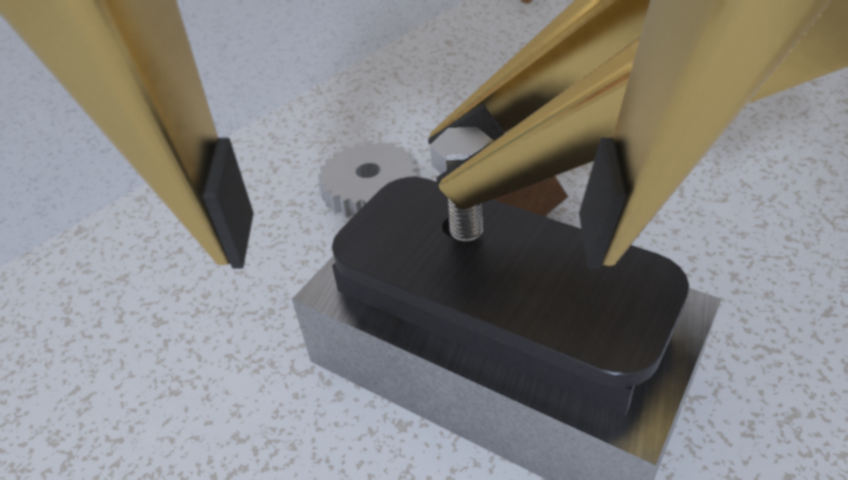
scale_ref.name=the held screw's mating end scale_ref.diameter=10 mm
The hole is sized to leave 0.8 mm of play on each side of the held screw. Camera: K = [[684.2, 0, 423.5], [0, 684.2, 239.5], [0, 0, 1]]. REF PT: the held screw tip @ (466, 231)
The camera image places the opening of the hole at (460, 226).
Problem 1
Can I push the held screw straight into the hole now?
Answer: No. Swing the held screw's upper end 3° toward the camera, pivoting on its leading end. Shift the held screw 1.9 mm left and 4.9 mm away from the camera. Then slide it straight in.
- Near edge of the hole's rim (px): (460, 238)
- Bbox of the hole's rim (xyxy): [441, 214, 478, 238]
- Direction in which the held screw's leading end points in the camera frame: [0.07, 0.76, 0.64]
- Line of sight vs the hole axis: 48°
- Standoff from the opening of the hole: 2.1 mm
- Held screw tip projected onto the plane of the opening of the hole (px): (466, 236)
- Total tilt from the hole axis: 3°
